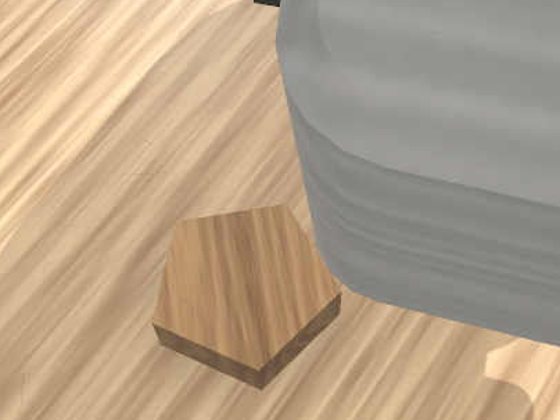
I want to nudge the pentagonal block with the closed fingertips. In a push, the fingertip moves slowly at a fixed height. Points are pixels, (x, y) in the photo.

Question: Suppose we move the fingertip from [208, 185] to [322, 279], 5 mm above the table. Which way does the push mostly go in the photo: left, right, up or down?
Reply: right

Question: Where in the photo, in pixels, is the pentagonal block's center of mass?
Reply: [244, 291]

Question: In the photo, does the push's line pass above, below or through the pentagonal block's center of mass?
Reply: Above it

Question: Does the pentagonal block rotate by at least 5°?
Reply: Yes.
